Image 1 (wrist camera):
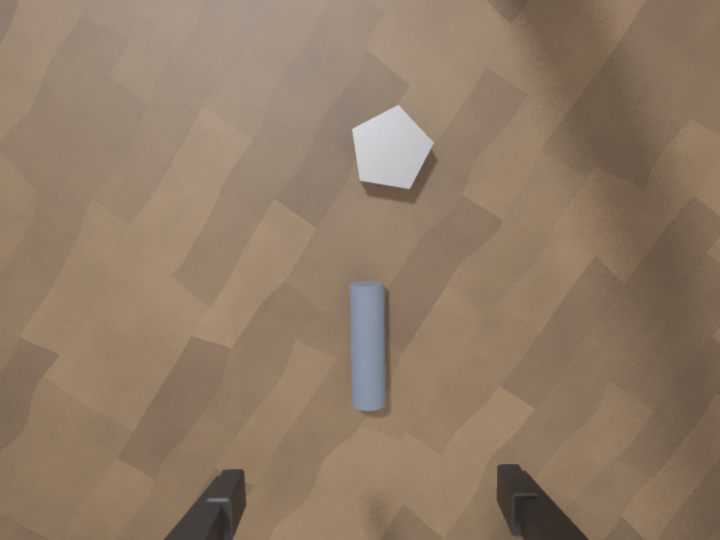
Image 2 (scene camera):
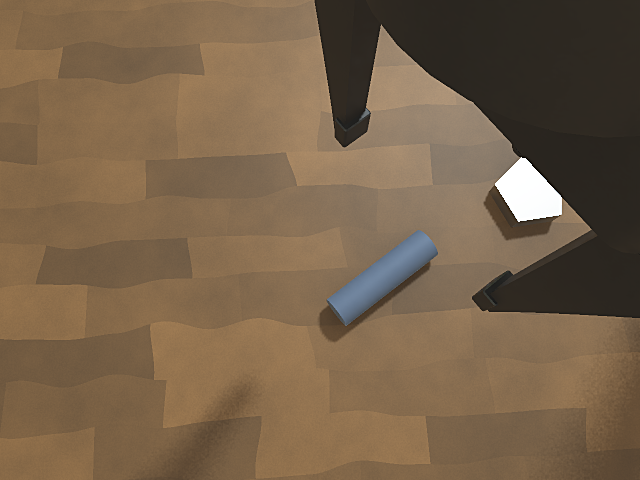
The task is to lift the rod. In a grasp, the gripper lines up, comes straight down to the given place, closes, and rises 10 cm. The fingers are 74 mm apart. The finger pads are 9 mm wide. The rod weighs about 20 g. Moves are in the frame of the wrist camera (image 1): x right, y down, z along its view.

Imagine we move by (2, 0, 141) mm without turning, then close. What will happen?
It's held firmly, and lifts cleanly.

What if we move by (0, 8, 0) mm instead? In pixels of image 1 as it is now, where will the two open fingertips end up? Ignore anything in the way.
(245, 514) and (495, 509)

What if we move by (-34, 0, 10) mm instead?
(145, 472) and (378, 468)
